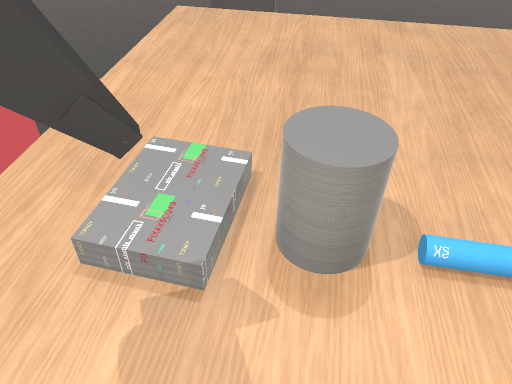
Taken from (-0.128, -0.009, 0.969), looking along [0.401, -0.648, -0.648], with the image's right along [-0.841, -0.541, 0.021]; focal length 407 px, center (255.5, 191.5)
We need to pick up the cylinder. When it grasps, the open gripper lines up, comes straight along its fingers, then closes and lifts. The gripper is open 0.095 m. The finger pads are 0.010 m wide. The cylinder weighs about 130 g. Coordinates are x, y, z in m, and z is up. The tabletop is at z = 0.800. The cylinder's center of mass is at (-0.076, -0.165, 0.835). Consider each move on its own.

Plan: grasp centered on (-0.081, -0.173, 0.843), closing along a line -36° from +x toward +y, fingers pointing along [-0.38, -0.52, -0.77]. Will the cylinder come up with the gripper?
Yes.

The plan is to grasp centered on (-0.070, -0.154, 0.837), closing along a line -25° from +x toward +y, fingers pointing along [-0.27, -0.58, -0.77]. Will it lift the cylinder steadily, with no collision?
Yes

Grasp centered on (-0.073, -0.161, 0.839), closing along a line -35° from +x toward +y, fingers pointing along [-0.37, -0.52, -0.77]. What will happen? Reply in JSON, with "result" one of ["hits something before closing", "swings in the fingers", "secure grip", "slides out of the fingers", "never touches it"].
{"result": "secure grip"}
